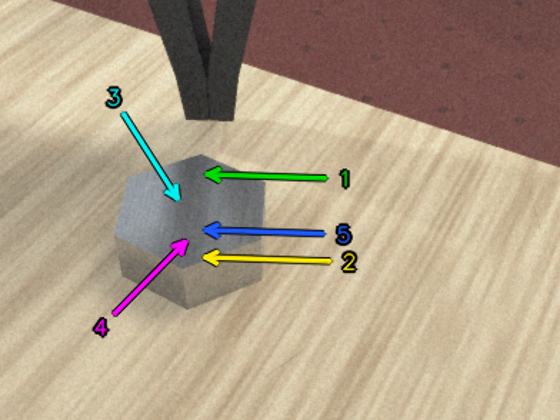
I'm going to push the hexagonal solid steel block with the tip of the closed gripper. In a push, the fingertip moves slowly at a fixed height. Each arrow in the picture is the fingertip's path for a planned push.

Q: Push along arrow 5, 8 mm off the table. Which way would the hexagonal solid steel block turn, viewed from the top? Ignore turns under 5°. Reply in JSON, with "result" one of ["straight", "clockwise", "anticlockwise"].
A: {"result": "straight"}

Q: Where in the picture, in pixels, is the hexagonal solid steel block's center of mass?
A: (194, 228)

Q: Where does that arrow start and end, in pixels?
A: From (322, 233) to (206, 230)
